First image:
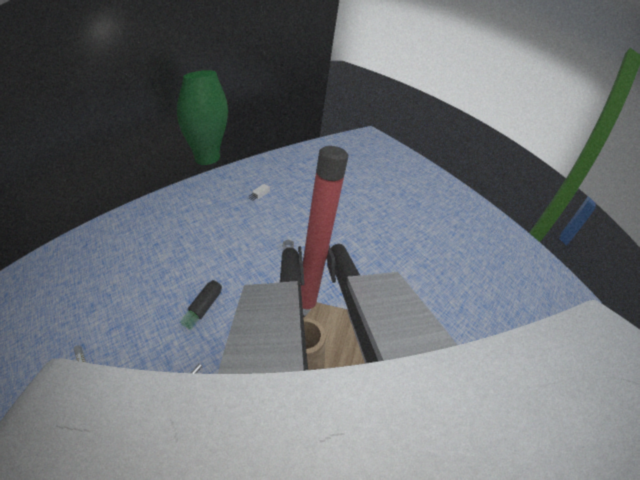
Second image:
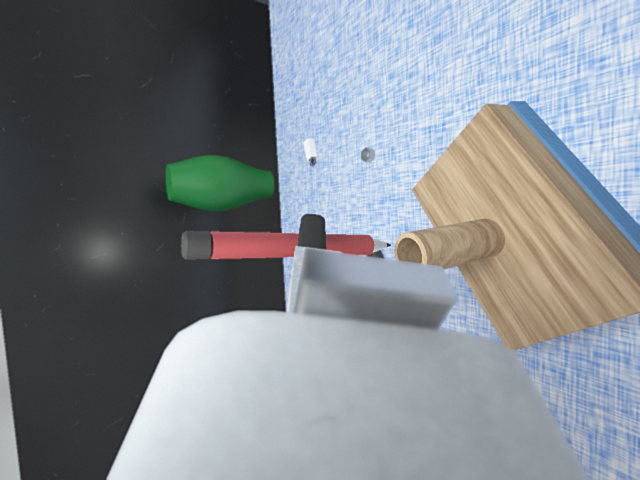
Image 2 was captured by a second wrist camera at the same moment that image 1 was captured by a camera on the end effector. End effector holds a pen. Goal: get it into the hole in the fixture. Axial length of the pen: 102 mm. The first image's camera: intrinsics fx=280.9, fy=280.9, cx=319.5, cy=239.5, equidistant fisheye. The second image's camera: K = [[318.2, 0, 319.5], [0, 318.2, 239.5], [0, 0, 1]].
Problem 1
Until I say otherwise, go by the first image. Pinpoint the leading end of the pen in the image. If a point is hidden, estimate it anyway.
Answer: [304, 316]

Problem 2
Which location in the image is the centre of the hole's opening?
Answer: [305, 334]

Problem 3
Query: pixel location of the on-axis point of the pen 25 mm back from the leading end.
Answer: [308, 290]

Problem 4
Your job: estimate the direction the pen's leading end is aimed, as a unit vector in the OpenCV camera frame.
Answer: [-0.14, 0.75, 0.65]

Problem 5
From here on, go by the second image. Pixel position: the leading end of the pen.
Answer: [390, 245]

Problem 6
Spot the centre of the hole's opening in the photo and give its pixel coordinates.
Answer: [408, 254]

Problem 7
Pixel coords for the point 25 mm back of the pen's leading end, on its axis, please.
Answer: [352, 245]

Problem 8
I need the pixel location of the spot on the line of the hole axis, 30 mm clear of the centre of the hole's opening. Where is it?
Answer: [361, 265]

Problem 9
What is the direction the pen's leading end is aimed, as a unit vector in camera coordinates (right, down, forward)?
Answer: [0.87, 0.01, 0.50]

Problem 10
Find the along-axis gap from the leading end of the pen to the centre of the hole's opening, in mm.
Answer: 5.2 mm

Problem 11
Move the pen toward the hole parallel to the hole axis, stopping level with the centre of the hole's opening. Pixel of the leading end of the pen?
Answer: [397, 243]

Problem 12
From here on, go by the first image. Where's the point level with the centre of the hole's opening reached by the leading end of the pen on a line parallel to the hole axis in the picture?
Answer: [304, 320]

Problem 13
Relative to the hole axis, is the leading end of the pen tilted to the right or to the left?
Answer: Left

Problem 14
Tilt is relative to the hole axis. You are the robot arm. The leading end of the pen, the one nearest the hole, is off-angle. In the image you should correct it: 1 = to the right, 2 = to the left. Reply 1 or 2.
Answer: 1

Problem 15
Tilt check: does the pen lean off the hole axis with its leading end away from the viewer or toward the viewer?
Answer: Toward

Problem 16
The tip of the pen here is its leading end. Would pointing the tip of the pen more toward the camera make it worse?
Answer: Yes

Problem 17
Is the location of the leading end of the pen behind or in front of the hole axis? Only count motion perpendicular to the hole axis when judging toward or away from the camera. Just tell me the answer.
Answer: Behind

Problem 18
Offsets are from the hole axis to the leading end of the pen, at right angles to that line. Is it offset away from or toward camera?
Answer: Away
